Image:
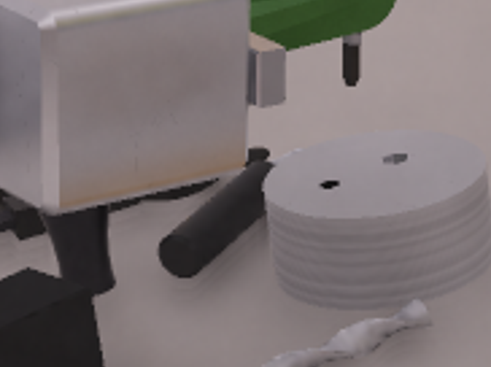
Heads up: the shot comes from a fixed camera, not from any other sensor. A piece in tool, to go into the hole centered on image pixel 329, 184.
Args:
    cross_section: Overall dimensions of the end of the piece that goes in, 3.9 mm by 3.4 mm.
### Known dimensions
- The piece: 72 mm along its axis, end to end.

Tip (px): (350, 85)
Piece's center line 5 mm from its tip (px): (351, 60)
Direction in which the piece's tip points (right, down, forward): [-0.06, 0.99, 0.15]
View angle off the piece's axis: 80.9°
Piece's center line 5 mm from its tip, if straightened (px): (347, 61)
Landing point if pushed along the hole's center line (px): (371, 242)
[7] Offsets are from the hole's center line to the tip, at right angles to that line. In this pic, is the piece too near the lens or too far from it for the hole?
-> Too near
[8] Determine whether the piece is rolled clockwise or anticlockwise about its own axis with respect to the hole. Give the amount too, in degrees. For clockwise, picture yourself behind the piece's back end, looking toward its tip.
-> Can't tell exactly from this view: somewhere between 35.0° clockwise and 26.0° anticlockwise. I'd look again from closer, or from another side.
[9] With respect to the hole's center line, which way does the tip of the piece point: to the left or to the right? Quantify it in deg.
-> Left, 8.5°
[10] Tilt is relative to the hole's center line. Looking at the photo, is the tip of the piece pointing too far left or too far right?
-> It's pointing too far left.
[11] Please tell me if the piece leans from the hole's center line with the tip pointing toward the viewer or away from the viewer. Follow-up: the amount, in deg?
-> Hard to tell from this view: probably between 33.0° toward and 4.0° away. A closer look or another angle would help.
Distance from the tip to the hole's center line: 33.2 mm
